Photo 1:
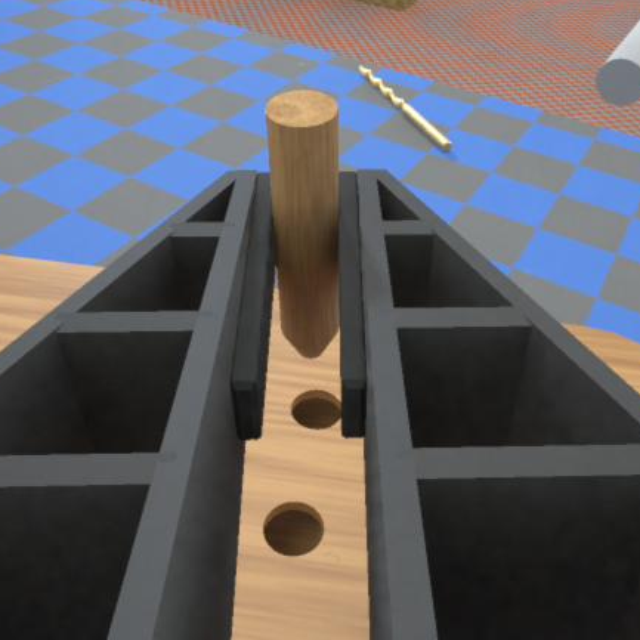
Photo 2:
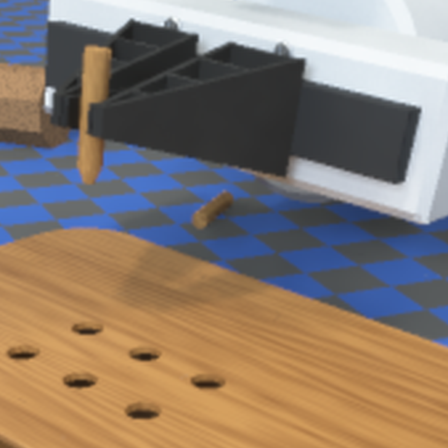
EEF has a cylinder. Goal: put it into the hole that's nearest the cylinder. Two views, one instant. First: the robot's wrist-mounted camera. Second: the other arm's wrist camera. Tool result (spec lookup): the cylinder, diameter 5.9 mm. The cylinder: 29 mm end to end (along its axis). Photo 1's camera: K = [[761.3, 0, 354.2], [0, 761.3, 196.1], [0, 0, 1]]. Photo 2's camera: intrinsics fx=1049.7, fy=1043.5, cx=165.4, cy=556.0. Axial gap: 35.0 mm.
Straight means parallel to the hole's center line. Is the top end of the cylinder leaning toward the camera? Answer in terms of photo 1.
Yes

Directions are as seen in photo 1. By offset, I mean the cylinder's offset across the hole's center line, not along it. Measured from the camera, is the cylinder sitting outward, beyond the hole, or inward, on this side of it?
Inward

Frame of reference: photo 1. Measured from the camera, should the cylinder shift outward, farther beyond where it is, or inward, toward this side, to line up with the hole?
Outward

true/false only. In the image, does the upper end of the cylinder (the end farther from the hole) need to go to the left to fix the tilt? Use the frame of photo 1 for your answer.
false

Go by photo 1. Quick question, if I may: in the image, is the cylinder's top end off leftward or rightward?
It is off 4° leftward.

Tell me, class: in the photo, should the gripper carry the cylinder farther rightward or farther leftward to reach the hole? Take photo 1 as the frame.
It should carry it farther leftward.

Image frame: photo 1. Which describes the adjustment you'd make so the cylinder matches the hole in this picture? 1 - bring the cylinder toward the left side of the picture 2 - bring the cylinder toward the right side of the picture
1
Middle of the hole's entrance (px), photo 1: (293,528)
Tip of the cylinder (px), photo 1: (311,349)
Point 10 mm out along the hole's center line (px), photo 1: (295,478)
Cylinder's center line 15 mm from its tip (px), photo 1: (306,237)
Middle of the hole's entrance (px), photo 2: (87,328)
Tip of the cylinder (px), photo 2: (88,182)
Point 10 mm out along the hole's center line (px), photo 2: (86,290)
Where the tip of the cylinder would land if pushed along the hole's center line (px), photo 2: (93,323)
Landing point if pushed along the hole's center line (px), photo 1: (300,551)

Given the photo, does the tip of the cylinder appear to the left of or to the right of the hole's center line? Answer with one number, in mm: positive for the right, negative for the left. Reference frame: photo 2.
+1.5

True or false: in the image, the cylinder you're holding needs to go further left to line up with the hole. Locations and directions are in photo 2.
True

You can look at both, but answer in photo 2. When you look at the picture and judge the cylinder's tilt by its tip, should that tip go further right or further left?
The tip should go further right.

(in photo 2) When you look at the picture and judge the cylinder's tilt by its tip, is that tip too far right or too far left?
The tip is too far left.
